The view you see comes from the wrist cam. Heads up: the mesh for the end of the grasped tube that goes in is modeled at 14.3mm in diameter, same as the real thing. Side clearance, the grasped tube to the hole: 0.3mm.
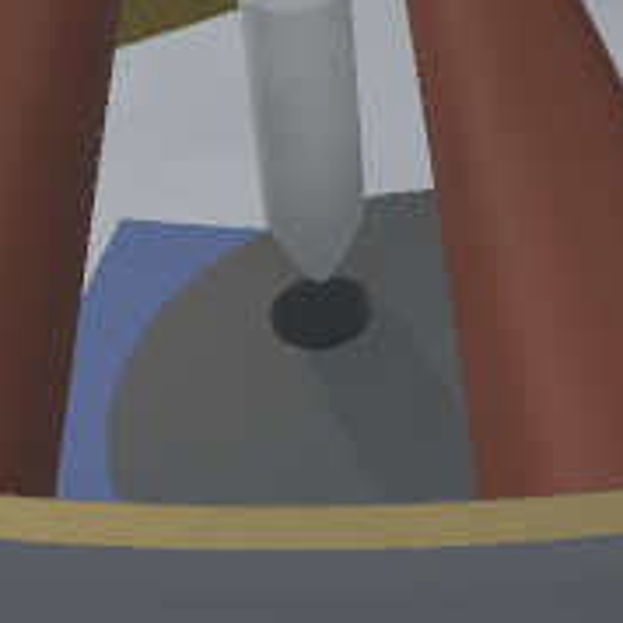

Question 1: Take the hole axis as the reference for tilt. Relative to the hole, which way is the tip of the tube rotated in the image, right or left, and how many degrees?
Left, 3.9 degrees

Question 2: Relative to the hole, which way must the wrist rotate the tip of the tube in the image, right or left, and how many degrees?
Right, 3.9 degrees

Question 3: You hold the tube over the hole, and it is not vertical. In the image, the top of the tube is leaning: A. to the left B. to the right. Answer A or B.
B

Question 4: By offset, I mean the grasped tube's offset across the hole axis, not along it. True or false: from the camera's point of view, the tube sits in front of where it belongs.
False

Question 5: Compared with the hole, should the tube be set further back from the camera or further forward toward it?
Further forward

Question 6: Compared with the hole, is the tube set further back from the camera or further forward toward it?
Further back
